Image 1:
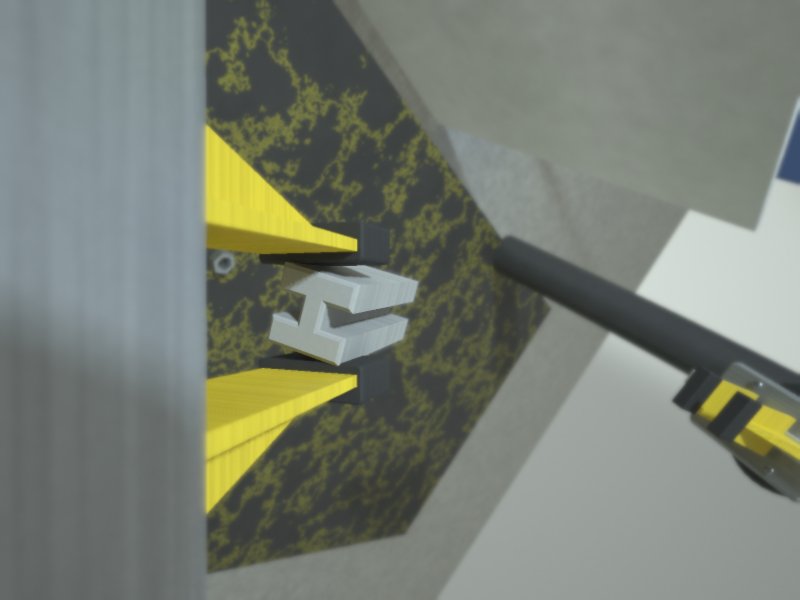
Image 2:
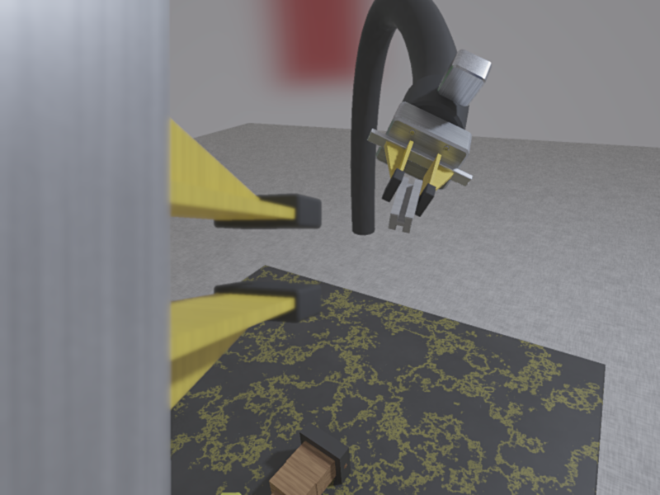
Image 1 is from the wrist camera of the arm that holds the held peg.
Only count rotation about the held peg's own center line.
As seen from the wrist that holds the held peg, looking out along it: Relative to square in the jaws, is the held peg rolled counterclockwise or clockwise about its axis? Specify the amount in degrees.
clockwise, 16°
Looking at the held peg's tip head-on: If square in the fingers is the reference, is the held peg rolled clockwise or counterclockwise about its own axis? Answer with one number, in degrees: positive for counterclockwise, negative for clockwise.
16
